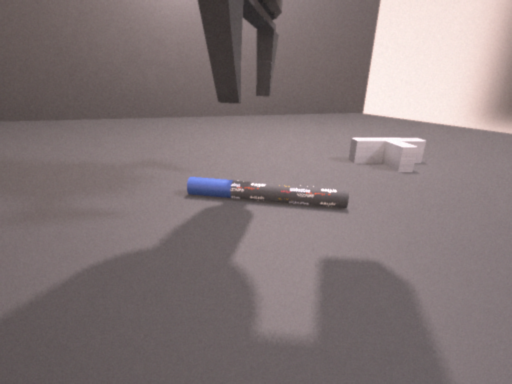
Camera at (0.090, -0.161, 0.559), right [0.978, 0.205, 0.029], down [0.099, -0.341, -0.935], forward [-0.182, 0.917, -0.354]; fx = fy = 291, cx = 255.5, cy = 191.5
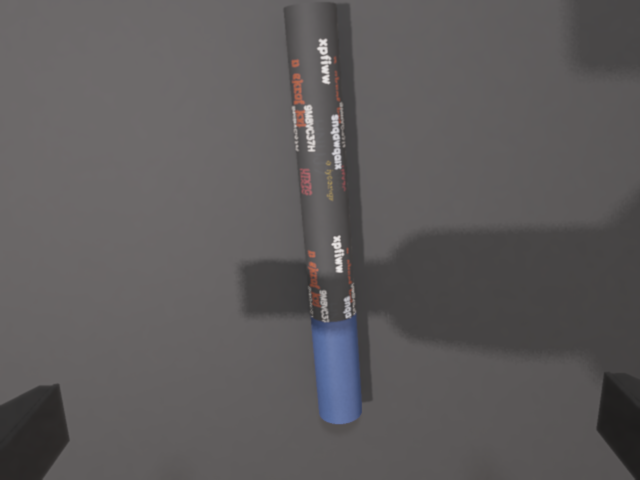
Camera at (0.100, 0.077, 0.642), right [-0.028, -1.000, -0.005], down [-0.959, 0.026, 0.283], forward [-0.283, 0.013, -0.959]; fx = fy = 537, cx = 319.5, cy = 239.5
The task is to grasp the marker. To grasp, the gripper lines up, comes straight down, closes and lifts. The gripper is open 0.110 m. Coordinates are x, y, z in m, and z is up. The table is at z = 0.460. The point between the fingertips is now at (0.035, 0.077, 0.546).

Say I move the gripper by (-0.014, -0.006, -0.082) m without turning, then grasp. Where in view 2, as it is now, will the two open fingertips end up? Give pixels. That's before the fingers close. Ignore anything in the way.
(192, 310) and (498, 303)

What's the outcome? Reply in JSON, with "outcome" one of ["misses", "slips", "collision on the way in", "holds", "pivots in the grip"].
{"outcome": "holds"}
